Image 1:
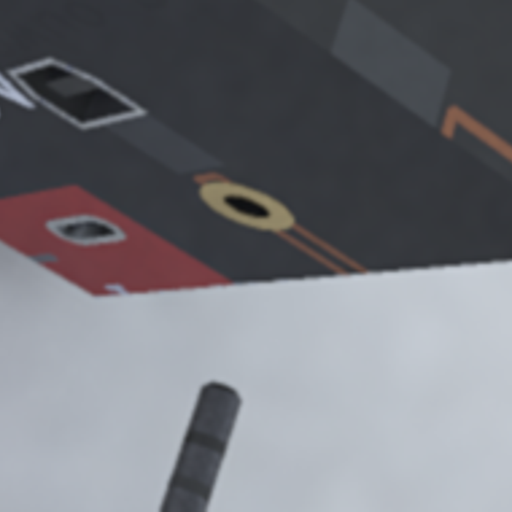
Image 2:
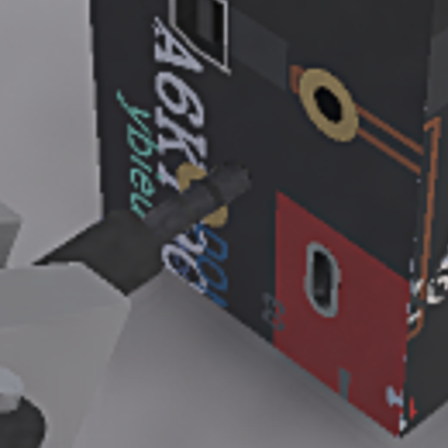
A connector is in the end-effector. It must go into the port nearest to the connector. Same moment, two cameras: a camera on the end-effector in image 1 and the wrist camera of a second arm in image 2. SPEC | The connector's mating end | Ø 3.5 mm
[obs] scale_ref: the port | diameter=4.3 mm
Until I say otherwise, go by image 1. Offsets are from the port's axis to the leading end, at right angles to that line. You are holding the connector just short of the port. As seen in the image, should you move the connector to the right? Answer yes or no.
No
